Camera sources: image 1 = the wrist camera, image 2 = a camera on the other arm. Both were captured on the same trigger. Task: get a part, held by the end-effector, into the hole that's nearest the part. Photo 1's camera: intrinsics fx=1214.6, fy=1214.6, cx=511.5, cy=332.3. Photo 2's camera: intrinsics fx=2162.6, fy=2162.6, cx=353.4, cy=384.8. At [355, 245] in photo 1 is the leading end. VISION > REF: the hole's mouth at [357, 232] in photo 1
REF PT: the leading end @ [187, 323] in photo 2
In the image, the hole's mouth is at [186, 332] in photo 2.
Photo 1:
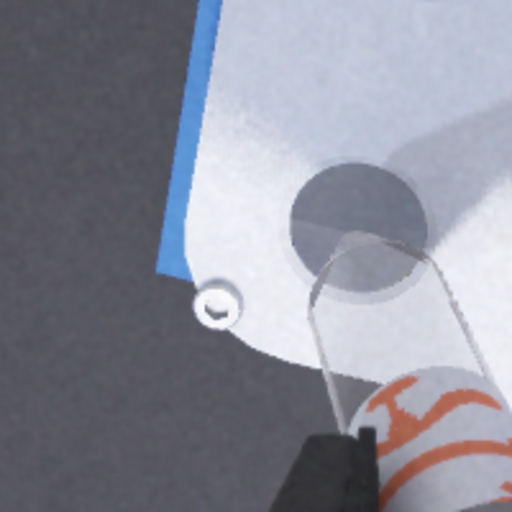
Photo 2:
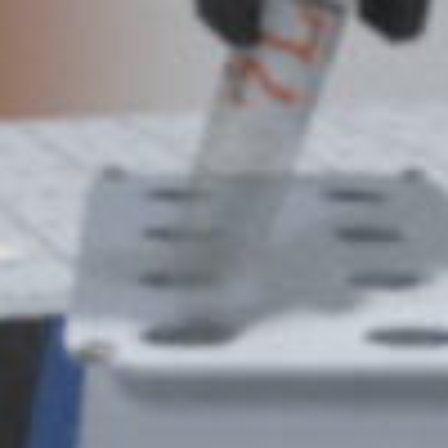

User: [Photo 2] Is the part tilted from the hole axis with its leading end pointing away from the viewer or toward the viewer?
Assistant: away

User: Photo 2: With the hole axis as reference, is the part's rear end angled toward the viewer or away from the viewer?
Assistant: toward

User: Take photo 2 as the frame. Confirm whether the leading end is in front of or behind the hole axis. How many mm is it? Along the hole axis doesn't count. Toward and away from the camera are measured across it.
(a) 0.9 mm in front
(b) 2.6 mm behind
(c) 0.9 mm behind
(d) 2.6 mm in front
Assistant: a

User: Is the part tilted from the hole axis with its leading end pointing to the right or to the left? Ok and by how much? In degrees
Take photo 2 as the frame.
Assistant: left, 18°

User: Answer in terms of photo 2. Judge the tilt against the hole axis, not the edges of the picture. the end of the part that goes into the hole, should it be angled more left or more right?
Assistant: right
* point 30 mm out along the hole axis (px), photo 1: [320, 344]
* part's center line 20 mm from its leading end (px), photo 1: [391, 337]
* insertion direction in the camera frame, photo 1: [0.00, -0.42, 0.91]
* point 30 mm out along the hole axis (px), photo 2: [186, 148]
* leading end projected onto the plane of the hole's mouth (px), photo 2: [187, 333]
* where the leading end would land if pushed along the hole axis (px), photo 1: [357, 239]

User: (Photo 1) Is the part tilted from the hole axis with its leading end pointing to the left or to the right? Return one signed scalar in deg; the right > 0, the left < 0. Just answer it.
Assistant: -18

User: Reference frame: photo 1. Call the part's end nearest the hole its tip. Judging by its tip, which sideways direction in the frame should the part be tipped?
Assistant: Right
